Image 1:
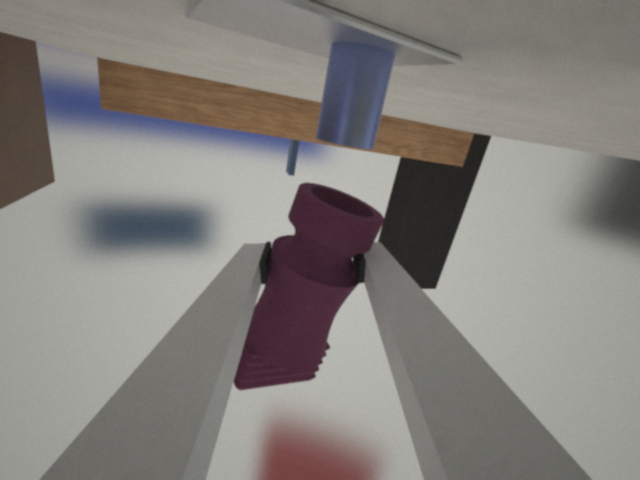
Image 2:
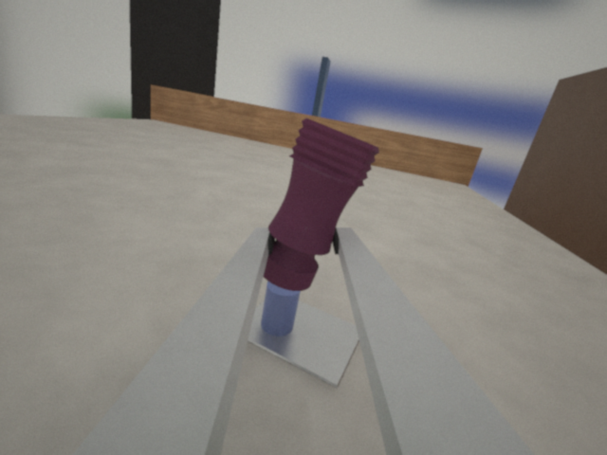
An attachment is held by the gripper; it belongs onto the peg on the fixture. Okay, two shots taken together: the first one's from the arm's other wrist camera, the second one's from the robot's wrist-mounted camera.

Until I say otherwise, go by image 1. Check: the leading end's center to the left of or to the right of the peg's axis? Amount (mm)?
Right, 3.1 mm

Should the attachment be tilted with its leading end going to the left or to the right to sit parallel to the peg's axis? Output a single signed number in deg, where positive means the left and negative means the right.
11

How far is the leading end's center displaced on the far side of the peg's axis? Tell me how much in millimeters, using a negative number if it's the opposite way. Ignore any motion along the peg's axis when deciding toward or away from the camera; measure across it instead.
-14.6
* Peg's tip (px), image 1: (344, 143)
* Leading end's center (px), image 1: (342, 201)
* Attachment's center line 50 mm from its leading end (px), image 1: (290, 323)
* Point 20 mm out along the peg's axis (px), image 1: (333, 199)
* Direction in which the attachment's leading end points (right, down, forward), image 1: [0.36, -0.86, -0.36]
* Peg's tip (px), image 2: (284, 285)
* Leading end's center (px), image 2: (284, 273)
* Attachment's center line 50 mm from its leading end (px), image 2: (322, 183)
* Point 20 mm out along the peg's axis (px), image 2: (289, 254)
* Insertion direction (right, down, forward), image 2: [-0.18, 0.92, 0.35]
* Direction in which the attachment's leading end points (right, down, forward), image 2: [-0.36, 0.88, 0.32]
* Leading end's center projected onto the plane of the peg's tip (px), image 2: (280, 300)
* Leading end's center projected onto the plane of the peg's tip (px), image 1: (353, 148)

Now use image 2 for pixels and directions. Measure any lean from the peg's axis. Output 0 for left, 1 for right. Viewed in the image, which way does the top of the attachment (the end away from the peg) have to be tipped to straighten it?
0

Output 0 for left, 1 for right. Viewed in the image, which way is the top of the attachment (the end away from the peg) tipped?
1
